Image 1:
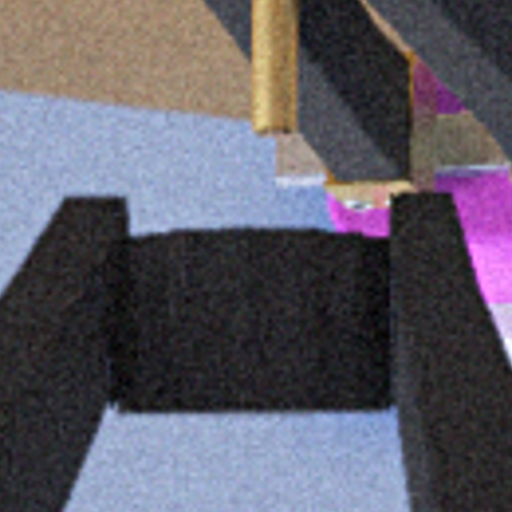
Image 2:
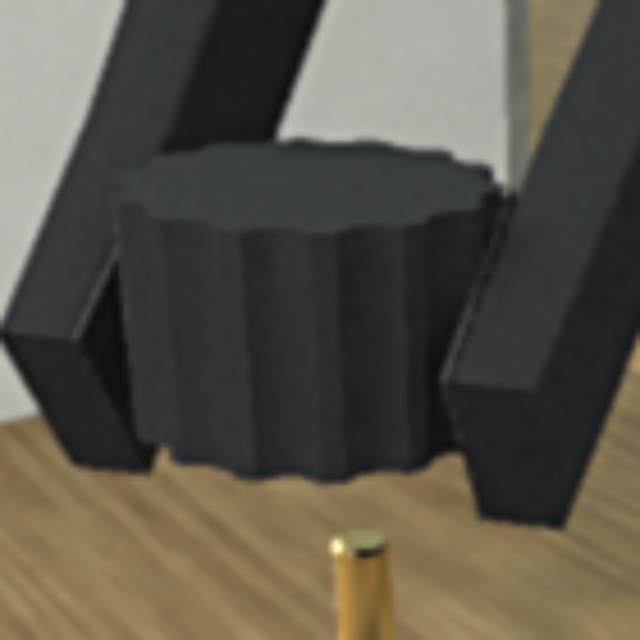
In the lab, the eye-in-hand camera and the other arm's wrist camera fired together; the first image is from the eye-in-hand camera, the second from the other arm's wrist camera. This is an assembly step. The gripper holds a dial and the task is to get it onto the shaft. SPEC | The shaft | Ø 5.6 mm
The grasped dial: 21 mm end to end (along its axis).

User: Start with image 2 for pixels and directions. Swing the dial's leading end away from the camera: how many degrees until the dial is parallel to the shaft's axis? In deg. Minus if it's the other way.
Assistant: +1

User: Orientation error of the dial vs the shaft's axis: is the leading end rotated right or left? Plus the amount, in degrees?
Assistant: Left, 1°

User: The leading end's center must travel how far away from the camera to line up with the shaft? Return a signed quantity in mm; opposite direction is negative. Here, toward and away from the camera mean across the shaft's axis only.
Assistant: +1

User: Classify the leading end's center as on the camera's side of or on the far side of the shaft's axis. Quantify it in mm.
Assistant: Camera's side, 1 mm

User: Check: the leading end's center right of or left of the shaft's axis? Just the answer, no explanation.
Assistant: Left
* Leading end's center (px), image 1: (255, 243)
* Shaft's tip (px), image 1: (274, 135)
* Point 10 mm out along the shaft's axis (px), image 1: (275, 215)
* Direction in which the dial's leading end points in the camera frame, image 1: [-0.01, -0.99, 0.11]
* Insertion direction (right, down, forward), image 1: [-0.01, -1.00, 0.08]
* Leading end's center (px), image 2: (320, 414)
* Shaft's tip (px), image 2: (361, 539)
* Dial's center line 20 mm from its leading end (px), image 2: (309, 195)
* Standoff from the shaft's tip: 13 mm
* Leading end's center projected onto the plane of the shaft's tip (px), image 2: (328, 544)
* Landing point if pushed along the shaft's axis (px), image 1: (255, 138)
